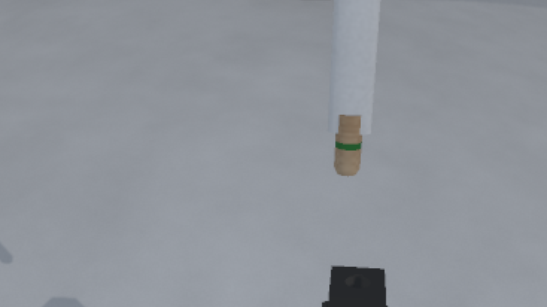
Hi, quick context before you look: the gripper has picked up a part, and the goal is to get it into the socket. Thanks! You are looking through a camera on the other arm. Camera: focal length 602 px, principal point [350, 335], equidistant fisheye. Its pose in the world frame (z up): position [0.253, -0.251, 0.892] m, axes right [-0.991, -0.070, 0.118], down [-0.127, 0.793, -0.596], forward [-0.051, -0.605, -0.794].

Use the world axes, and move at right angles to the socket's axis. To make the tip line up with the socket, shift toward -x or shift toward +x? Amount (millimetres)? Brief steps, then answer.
Move to the right ≈ 3.0 mm, along [-1.00, -0.02, 0.07]
Move away from the viewer ≈ -0.2 mm, along [0.00, -0.95, -0.32]
x: 3.0 × -1.0 + -0.2 × 0.0 = -3.0 mm
Answer: 3.0 mm -x
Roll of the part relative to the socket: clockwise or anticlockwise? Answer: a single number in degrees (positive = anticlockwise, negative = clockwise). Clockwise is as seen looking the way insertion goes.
1
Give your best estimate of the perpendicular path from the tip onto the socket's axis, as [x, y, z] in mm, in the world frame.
[-3.0, 0.1, 0.3]
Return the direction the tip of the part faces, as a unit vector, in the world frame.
[-0.08, 0.32, -0.95]
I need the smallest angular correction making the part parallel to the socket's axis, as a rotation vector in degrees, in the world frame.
[0, 0, 0]
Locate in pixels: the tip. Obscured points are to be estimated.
[346, 173]
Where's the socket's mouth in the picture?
[357, 281]
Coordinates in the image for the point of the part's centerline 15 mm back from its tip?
[352, 79]
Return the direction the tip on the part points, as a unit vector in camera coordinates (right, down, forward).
[-0.06, 0.82, 0.56]
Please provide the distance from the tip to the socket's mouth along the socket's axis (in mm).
19.4
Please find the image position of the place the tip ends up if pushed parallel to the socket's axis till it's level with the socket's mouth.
[340, 280]
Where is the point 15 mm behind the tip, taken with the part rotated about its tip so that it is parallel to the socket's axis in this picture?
[352, 79]
